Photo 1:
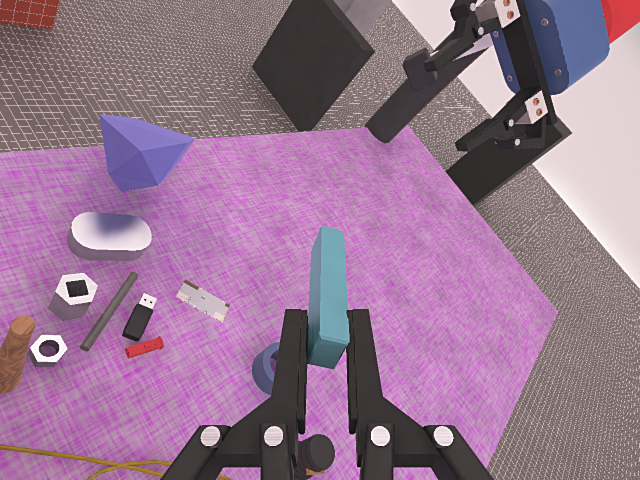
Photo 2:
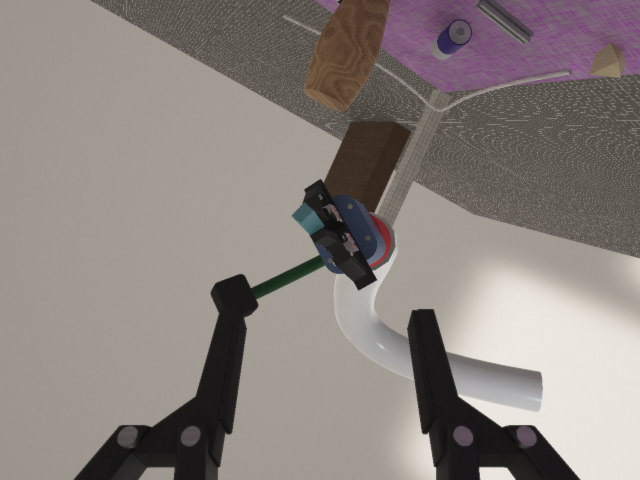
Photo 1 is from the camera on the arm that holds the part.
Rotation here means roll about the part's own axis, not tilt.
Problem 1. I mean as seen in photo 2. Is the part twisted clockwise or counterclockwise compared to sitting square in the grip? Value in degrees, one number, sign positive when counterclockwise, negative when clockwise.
+18.5

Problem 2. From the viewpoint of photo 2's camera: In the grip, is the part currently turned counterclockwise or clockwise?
Counterclockwise
